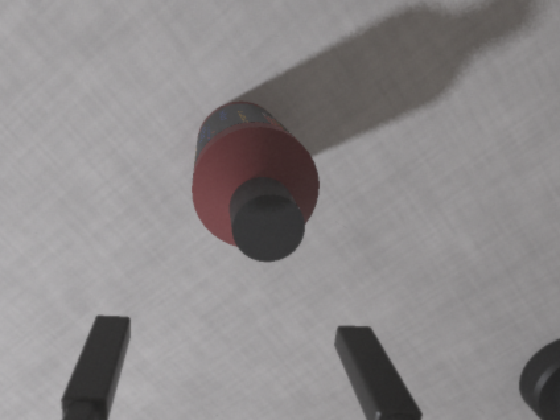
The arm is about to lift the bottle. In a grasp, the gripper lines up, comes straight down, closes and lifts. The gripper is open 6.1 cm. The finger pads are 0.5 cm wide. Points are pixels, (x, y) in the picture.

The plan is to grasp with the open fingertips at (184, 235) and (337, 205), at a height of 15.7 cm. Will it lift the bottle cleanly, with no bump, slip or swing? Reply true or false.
true
